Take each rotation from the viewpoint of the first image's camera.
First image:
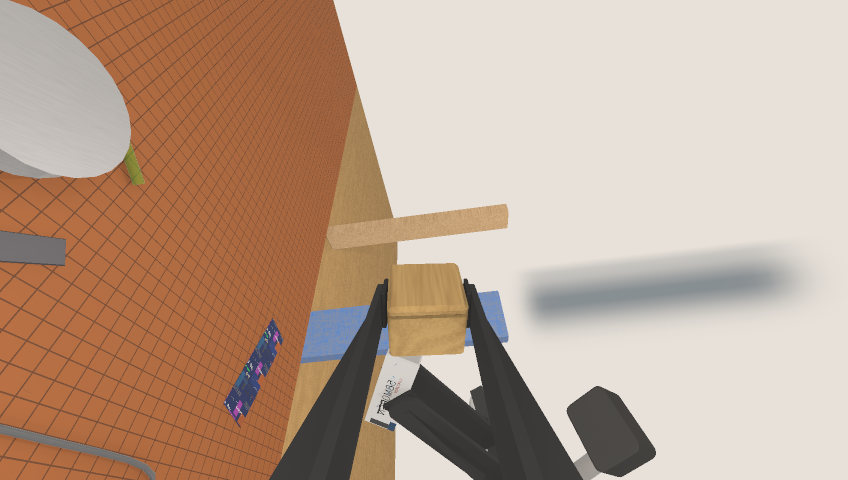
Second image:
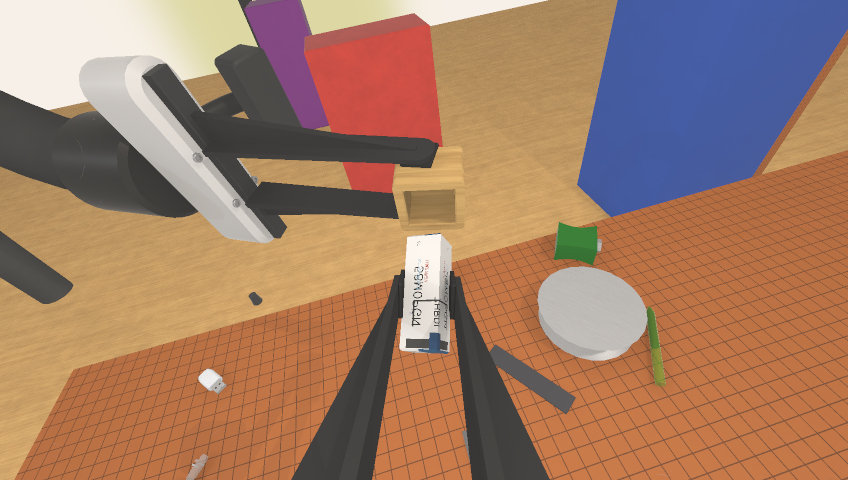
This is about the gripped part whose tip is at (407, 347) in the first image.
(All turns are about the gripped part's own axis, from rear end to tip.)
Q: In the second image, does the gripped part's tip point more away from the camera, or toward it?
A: Away
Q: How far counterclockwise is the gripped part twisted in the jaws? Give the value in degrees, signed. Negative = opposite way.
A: -21
